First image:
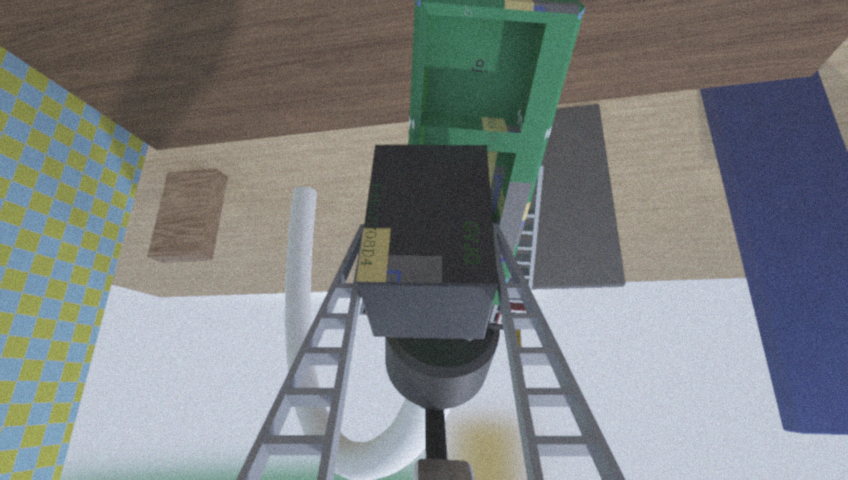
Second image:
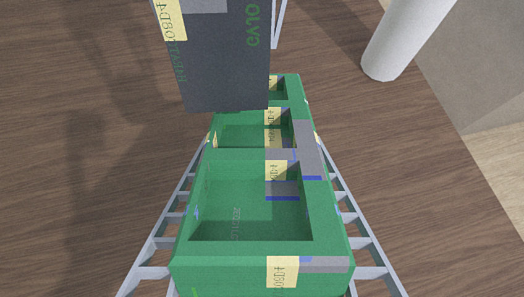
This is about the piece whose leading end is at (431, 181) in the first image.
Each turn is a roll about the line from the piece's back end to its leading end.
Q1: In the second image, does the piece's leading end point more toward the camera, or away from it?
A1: Away

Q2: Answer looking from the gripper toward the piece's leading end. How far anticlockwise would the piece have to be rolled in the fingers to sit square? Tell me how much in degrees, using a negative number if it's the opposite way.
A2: 0

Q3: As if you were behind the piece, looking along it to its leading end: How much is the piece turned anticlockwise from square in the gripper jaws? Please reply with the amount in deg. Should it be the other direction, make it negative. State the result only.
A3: 0

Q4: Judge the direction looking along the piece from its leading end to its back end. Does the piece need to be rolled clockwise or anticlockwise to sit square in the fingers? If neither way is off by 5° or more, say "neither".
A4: neither
